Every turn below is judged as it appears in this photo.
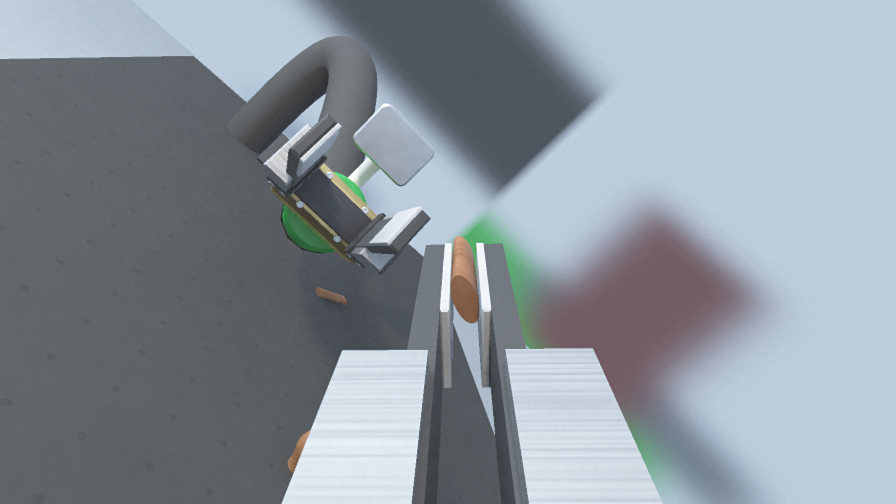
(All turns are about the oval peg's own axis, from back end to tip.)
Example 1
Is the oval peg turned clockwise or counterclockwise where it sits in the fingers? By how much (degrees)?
Counterclockwise, 18°
